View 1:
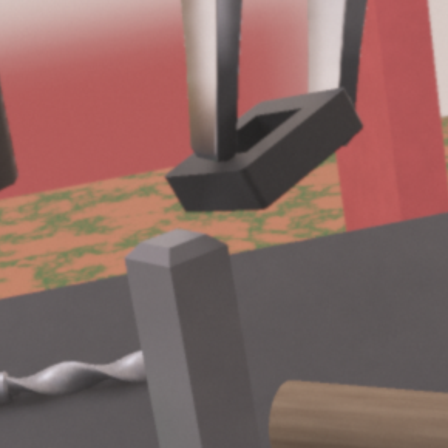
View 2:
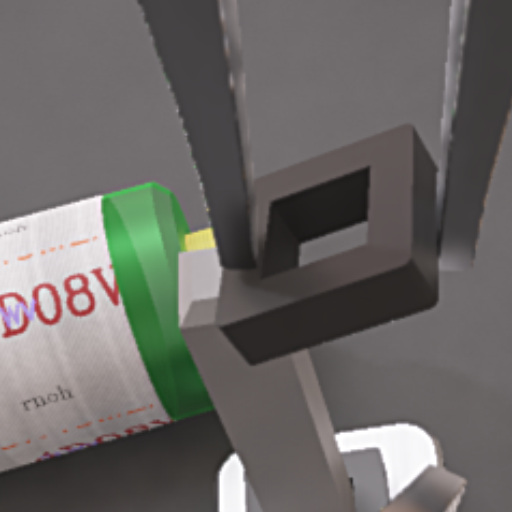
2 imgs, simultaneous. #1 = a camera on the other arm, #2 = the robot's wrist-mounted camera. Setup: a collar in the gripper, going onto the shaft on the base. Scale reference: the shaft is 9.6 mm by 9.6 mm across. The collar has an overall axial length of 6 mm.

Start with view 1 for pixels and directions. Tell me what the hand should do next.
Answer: Tilt the collar's top 20.0 degrees right and 3.7 degrees away from the camera, pivoting on its bottom. Roll it 4.6 degrees counterclockwise, as seen from its top. Move the collar 14 mm left and 3 mm toward the camera. Then push it straight on.
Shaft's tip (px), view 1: [173, 238]
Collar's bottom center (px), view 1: [273, 171]
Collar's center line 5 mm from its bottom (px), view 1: [254, 138]
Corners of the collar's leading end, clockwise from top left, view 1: [183, 214], [279, 137], [367, 126], [265, 211]
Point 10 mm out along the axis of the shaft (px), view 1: [159, 162]
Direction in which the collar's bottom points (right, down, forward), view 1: [0.49, 0.82, 0.29]
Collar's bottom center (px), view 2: [346, 265]
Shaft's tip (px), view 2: [222, 271]
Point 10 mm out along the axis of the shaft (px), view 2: [196, 204]
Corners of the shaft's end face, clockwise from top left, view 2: [191, 252], [251, 243], [254, 291], [192, 300]
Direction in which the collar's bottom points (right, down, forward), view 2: [0.39, 0.59, 0.71]
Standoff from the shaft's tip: 6 mm
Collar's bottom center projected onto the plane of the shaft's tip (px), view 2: [356, 303]
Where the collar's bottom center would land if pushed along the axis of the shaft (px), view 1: [279, 214]

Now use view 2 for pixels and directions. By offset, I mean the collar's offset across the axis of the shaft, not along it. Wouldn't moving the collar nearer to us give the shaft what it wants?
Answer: No

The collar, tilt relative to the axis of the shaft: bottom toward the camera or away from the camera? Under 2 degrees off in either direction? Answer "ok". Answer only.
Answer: Toward
